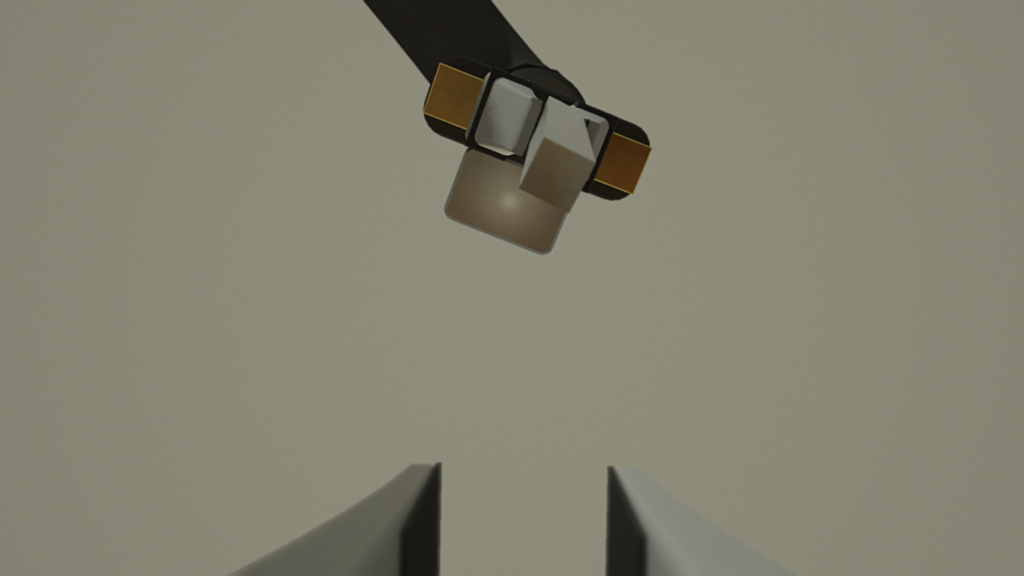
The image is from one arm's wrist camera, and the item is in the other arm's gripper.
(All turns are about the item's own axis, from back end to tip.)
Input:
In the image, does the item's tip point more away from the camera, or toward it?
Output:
toward
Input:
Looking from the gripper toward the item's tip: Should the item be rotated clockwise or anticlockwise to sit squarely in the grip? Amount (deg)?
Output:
5° clockwise
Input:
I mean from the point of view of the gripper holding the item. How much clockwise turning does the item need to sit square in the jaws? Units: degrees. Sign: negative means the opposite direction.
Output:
5
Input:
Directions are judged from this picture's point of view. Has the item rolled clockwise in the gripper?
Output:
yes
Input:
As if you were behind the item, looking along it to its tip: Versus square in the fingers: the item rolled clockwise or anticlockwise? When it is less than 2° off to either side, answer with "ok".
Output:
anticlockwise
